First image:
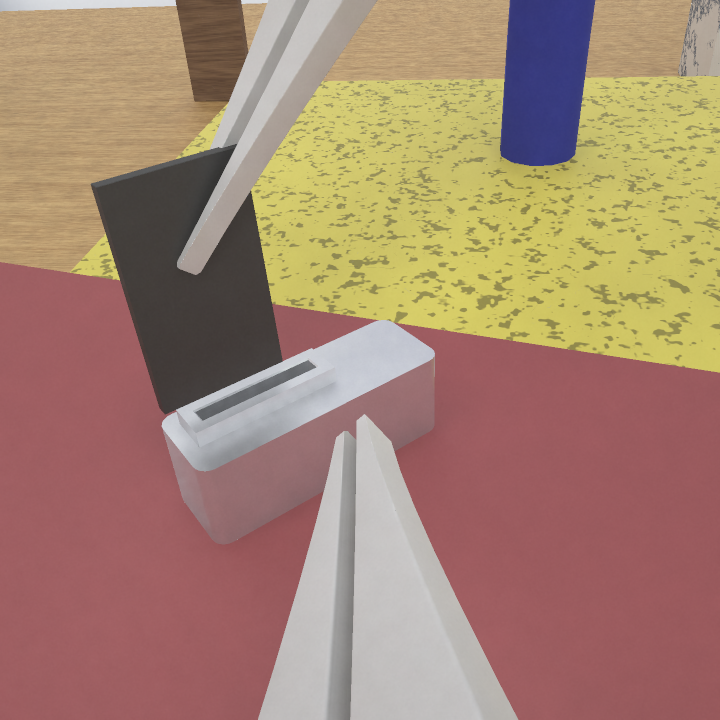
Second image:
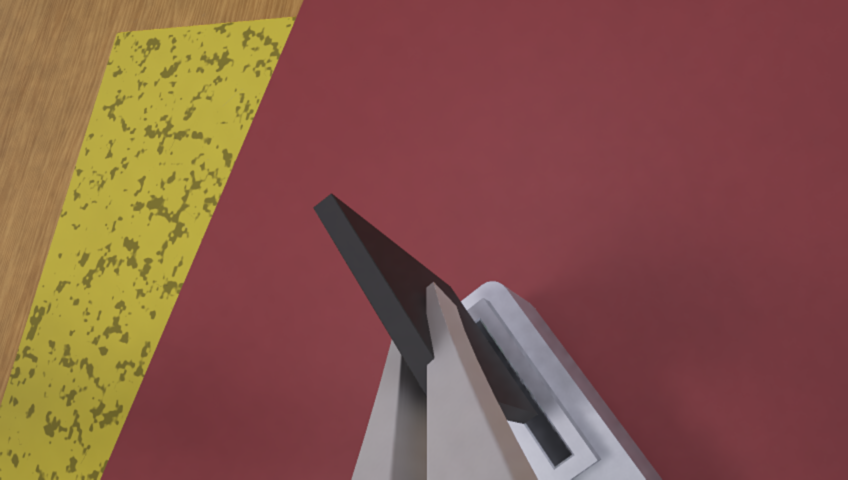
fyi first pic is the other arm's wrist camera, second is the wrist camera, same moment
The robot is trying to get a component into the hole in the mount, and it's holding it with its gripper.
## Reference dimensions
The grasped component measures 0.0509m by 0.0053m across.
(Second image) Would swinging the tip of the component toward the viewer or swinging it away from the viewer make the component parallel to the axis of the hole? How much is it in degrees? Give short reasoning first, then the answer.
If it were straight, the component would be seen about 19° from end-on
It's seen about 17° from end-on
Its back end leans 19 - 17 = 2° toward the viewer, so its tip points away from the viewer
Final answer: 2° toward

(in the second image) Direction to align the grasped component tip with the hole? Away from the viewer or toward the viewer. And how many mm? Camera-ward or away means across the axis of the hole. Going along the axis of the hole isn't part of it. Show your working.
The second image: tip at [485, 351], hole at [514, 389]
The first image: tip at [223, 384], hole at [257, 387]
Let g be the gap along the axis, d the offset away from the second image's camera, and s the offset downward in the second image
s ≈ -9.4 mm
In the second image it looks 11.1 mm out along the axis: 0.27 g + 0.96 d + 0.08 s = 11.1
In the first image it looks 3.6 mm out along the axis: 0.79 g - 0.55 d - 0.27 s = 3.6
Solving: g = 8.3 mm, d = 10.0 mm
Final answer: 10.0 mm toward

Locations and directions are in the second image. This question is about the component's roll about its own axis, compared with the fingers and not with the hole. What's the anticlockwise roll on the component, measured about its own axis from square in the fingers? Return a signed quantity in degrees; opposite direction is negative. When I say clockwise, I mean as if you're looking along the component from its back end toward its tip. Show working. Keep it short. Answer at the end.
Across its tip, its midline runs from [479, 356] to [492, 347]
Square in the fingers, that would run from [479, 356] to [492, 346]
So it's rolled about 0°
Final answer: 0

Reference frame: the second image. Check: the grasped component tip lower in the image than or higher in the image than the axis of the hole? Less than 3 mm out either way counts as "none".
higher

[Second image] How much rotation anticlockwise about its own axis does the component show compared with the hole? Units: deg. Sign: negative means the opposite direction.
0

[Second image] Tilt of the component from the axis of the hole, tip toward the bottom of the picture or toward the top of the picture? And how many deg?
3° down

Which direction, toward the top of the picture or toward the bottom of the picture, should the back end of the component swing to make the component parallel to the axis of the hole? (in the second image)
down
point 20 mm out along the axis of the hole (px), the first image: [250, 347]
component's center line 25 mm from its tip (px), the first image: [209, 329]
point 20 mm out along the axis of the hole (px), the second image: [496, 386]
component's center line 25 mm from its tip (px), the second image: [463, 339]
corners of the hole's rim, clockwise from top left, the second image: [464, 331], [479, 319], [572, 454], [554, 467]
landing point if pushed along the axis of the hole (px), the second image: [493, 354]
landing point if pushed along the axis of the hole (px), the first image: [226, 401]

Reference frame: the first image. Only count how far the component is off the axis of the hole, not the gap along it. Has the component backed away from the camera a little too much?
No

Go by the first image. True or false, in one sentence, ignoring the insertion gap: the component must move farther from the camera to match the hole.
True, it must move farther from the camera.
